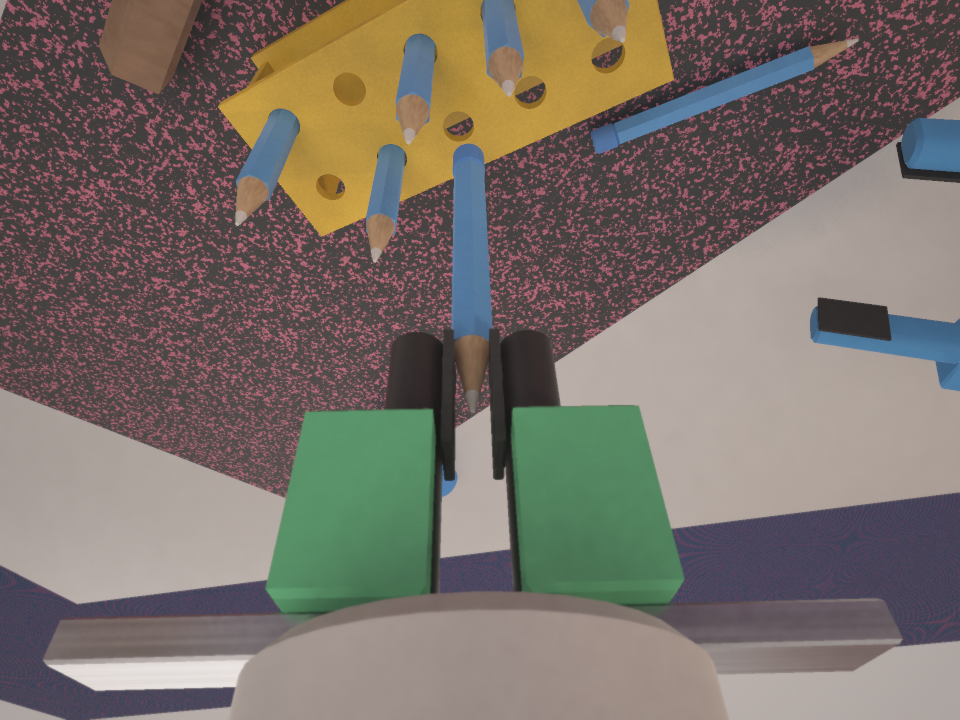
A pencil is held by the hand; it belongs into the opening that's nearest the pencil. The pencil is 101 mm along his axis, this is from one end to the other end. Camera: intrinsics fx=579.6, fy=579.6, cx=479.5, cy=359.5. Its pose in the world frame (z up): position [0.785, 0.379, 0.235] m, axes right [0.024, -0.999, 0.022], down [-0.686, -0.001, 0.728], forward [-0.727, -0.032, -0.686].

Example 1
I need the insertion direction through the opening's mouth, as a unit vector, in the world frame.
[0.00, 0.00, -1.00]
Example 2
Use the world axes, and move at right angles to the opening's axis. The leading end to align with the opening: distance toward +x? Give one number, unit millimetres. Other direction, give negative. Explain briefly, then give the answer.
Move to the right ≈ -3.2 mm, along [0.01, -1.00, 0.00]
Move further from the camera ≈ -1.4 mm, along [-1.00, -0.01, 0.00]
x: -3.2 × 0.01 + -1.4 × -1.0 = 1.4 mm
Answer: 1.4
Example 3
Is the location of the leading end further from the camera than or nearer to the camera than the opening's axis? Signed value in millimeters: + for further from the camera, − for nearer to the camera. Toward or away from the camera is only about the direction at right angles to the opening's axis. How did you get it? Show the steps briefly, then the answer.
Leading end at (468, 156), opening at (458, 126)
Gap along the axis ≈ 17.9 mm
Pushed straight in, it lands at (468, 130)
Its miss has a component of 4.0 px further from the camera
Scale that way ≈ 2.94 px/mm
Offset = 4.0 / 2.94 = 1.4 mm
Answer: 1.4
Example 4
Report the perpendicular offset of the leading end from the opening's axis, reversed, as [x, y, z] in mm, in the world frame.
[1.3, 3.2, 0.0]
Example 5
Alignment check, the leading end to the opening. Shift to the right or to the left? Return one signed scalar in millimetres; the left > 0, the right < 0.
3.2
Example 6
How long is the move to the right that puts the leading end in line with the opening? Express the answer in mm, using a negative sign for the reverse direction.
-3.2
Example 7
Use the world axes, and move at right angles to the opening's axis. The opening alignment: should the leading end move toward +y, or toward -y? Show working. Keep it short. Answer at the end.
Move to the right ≈ -3.2 mm, along [0.01, -1.00, 0.00]
Move further from the camera ≈ -1.4 mm, along [-1.00, -0.01, 0.00]
y: -3.2 × -1.0 + -1.4 × -0.01 = 3.2 mm
Answer: +y
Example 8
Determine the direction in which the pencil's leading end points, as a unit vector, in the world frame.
[0.00, 0.00, -1.00]
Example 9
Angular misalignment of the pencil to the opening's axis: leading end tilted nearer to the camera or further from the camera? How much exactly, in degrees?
0°
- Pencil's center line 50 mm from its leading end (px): (470, 253)
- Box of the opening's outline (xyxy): [443, 111, 473, 141]
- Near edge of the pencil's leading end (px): (468, 145)
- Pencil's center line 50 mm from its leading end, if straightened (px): (470, 253)
